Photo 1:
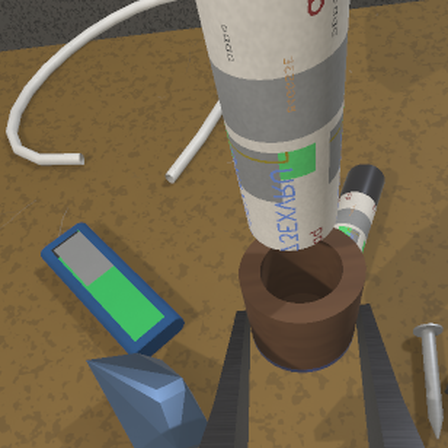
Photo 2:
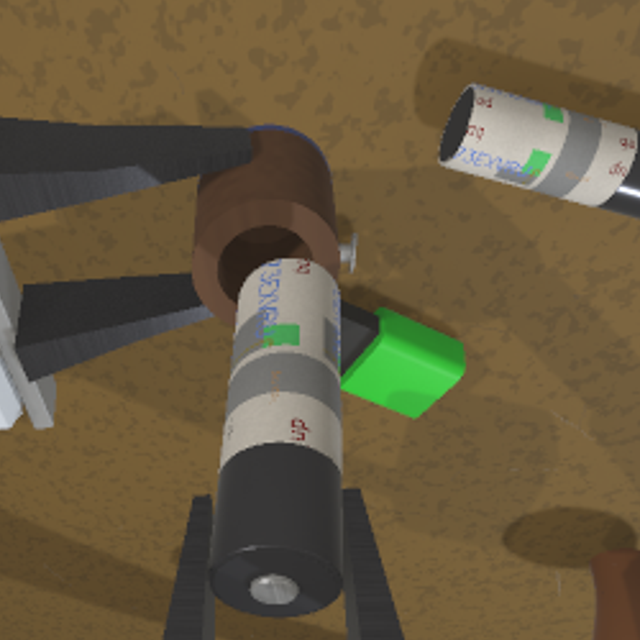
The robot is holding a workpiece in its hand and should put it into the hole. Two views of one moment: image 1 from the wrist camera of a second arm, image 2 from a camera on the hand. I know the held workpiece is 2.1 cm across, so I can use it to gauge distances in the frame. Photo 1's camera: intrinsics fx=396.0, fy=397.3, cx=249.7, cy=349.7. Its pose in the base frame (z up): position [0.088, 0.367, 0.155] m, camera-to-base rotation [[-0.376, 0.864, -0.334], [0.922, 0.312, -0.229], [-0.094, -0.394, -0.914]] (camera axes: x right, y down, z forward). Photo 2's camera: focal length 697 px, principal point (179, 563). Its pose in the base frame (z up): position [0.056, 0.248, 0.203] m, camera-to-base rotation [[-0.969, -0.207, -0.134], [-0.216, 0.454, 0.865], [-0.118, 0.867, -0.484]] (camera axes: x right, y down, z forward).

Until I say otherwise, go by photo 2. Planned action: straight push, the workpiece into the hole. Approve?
No. Swing the workpiece's tail end 3° to the right, pivoting on its tip. Move the workpiece 5 mm to the left and 2 mm away from the viewer. Then slide it straight in.
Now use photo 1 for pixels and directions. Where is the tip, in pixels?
(292, 215)
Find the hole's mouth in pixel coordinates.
(300, 268)
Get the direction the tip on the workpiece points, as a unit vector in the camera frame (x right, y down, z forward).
[0.16, 0.40, 0.90]
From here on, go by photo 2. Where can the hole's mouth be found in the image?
(265, 270)
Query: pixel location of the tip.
(288, 302)
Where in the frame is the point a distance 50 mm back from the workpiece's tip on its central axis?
(279, 486)
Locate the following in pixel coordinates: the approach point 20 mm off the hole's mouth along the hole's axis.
(266, 330)
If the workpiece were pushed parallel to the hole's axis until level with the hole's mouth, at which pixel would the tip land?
(286, 261)
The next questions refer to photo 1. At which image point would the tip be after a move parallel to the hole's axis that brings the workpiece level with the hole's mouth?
(293, 254)
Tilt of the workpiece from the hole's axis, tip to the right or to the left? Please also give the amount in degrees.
Right, 2°
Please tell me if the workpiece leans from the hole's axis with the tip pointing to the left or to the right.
Right
